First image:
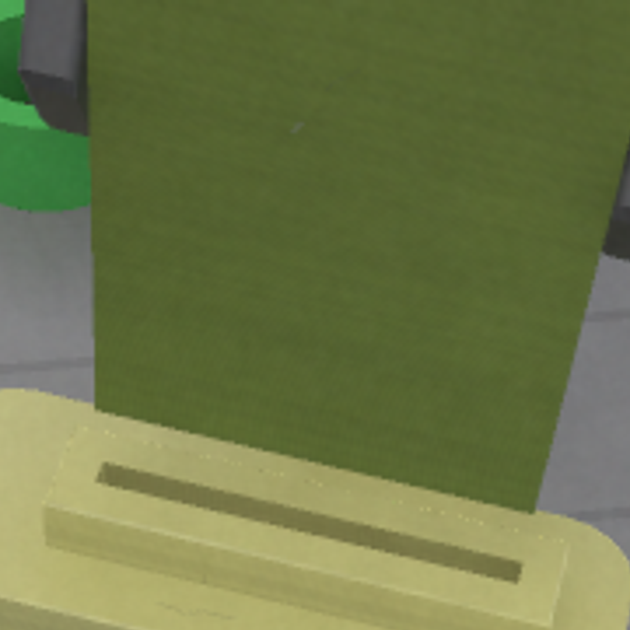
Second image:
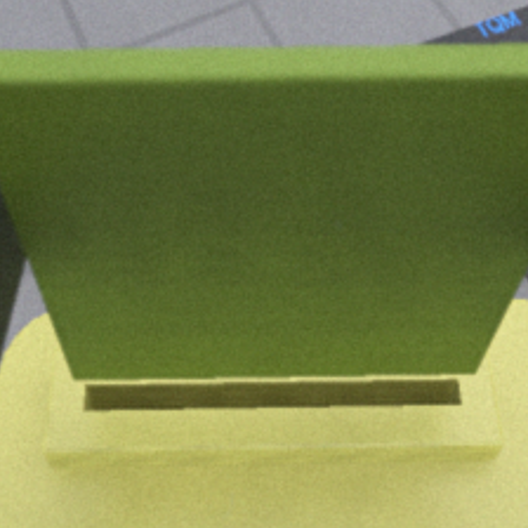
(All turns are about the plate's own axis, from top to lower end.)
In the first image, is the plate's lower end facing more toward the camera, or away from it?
Away
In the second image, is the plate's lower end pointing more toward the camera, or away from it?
Away
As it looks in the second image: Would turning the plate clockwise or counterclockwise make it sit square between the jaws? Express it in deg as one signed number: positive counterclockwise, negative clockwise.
0
